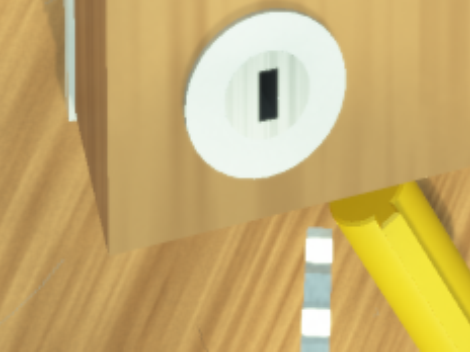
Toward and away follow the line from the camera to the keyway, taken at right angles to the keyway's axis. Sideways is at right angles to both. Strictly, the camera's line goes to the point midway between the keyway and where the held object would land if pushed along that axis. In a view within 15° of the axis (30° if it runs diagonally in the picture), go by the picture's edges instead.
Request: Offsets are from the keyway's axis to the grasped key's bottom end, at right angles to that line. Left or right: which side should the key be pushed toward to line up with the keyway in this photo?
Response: right
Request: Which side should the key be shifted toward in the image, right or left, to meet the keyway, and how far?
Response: Right, 3.2 mm
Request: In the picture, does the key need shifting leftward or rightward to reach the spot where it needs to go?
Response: It needs shifting rightward.
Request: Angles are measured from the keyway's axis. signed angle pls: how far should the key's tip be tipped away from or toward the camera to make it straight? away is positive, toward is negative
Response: +6°
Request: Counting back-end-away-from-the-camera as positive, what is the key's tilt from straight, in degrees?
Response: 6 degrees
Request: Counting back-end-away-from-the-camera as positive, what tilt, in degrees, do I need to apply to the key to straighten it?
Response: -6 degrees
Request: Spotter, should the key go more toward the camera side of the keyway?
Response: No
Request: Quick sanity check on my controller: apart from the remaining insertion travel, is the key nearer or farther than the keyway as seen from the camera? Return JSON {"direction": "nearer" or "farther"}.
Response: {"direction": "nearer"}
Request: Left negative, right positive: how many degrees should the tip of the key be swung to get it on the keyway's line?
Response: -28°
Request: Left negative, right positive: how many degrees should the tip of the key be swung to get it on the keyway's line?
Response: -28°
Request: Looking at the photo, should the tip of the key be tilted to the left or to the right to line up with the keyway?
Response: To the left.
